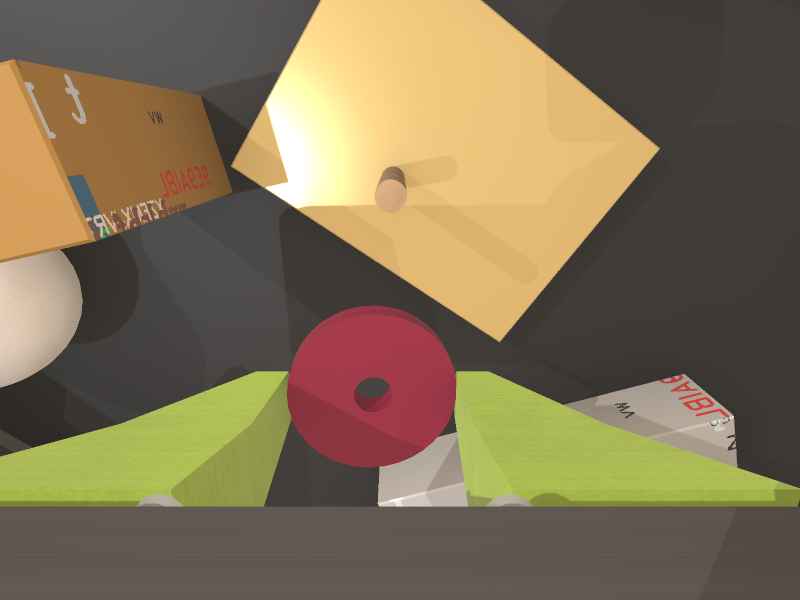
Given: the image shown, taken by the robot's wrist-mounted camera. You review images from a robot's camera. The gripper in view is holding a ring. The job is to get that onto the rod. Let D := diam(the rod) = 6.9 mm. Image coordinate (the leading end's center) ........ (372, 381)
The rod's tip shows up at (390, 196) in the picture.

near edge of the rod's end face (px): (392, 179)
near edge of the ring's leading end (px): (379, 305)
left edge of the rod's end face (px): (374, 194)
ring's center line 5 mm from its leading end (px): (373, 391)
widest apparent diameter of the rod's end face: 33 px
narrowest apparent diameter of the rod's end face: 32 px
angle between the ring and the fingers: 6°
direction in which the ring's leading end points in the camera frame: [-0.10, -0.29, 0.95]
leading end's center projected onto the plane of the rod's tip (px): (373, 371)
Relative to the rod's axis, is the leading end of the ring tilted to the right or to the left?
left
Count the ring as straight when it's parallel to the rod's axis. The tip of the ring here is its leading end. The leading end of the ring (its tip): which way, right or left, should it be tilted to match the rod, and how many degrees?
Right, 5°
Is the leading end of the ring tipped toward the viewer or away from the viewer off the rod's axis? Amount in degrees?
away, 4°
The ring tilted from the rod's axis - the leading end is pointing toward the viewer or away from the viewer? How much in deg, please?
away, 4°
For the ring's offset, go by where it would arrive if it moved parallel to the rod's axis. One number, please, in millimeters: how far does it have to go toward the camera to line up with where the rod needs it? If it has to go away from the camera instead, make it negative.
+41.8 mm
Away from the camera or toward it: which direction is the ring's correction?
Toward the camera.
